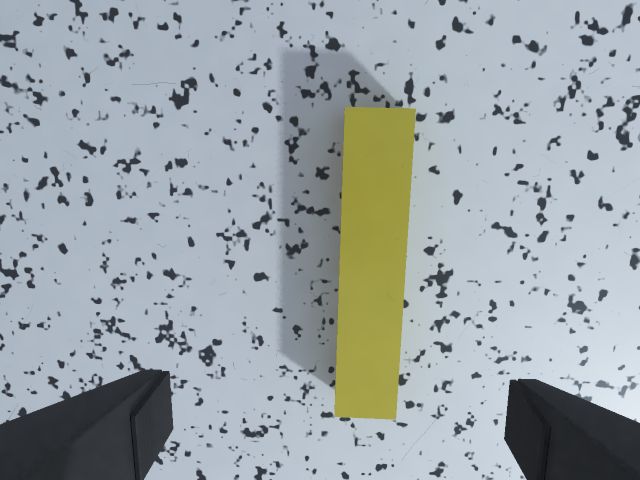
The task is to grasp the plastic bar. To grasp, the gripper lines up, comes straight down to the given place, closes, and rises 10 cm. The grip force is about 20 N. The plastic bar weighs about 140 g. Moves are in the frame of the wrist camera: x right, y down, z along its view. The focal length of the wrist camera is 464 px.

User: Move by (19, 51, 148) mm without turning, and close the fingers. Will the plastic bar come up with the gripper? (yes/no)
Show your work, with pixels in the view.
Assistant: Open fingertips: (283, 400) and (437, 404)
Their height above the table: 7 mm
Way in: clear.
The fingers overlap it by 21 mm from their tips.
Width at the pads: 33 mm
Once gripped, the pads press on it head-on.
Weight: about 140 g
Center of mass: (370, 266), 81 mm horizontally from the middle of where it's gripped
The pads can hold that.
Answer: yes

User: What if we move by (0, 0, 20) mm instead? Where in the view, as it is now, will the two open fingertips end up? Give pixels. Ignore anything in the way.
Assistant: (191, 378) and (480, 386)

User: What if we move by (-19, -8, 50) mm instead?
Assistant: (164, 335) and (403, 341)

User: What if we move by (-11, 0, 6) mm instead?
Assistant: (140, 393) and (458, 402)

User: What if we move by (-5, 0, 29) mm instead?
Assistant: (185, 370) and (456, 376)
